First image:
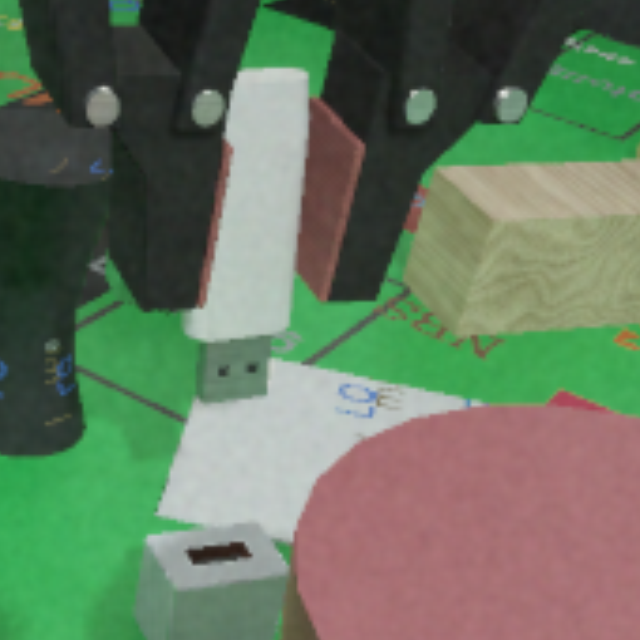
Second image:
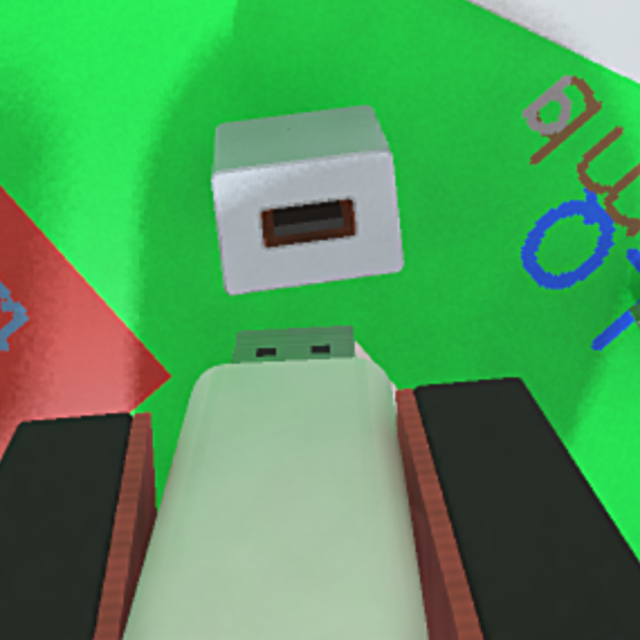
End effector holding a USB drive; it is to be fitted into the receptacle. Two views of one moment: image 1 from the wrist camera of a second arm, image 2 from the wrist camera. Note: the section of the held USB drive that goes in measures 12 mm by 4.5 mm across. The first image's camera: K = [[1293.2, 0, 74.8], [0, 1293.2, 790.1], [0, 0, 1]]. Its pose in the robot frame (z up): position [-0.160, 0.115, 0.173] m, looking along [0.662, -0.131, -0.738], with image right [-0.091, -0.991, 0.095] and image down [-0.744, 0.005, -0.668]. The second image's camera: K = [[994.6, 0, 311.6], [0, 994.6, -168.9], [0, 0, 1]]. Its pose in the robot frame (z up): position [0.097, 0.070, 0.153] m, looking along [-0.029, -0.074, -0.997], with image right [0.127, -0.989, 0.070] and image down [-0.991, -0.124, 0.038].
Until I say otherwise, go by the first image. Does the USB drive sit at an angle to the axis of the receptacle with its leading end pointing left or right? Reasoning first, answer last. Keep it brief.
Leading end at x=230, y=395
50 mm back along its center line: x=253, y=81
If it were straight, that would be at x=292, y=93
The difference has a component of 41.9 px left
At about 6.7 px/mm, that's 41.9 / 6.7 = 6.3 mm
Its tail end leans asin(6.3 / 50) = 7° that way, so its leading end points right
So: Right

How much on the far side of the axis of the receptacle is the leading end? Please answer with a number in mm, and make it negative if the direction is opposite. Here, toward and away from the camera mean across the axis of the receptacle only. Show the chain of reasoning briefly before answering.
The first image: leading end at x=230, y=395, receptacle at x=218, y=553
The second image: leading end at x=296, y=349, receptacle at x=308, y=223
Let g be the gap along the axis, d the offset away from the first image's camera, and s the offset to the right in the first image
s ≈ -3.9 mm
In the first image it looks 27.2 mm out along the axis: 0.81 g + 0.59 d + 0.01 s = 27.2
In the second image it looks 11.7 mm out along the axis: 0.41 g - 0.77 d + 0.49 s = 11.7
Solving: g = 33.5 mm, d = 0.2 mm
So: +0.2

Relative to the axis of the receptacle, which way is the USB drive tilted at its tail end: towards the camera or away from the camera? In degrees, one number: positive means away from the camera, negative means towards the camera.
+5

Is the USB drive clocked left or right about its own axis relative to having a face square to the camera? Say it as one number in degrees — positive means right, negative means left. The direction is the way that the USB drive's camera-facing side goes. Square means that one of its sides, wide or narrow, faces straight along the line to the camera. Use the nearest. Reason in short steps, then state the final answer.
Across its leading end, its midline runs from x=198, y=400 to x=262, y=391
Square to the camera, that would run from x=196, y=394 to x=265, y=397
So it's rolled about 23° right
So: +23
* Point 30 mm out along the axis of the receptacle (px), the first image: x=248, y=418
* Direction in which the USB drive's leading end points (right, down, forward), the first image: [0.01, 0.75, 0.67]
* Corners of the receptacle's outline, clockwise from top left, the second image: x=260, y=210, x=352, y=198, x=356, y=235, x=264, y=248
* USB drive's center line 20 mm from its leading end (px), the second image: x=289, y=454
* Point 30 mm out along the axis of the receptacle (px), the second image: x=327, y=344
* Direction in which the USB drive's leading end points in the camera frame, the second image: [0.01, 0.09, 1.00]
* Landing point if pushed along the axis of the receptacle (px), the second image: x=282, y=211
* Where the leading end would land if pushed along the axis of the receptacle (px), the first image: x=199, y=549

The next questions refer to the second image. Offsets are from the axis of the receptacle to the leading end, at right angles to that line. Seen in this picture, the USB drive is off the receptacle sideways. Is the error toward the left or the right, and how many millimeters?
Toward the left, 3.3 mm
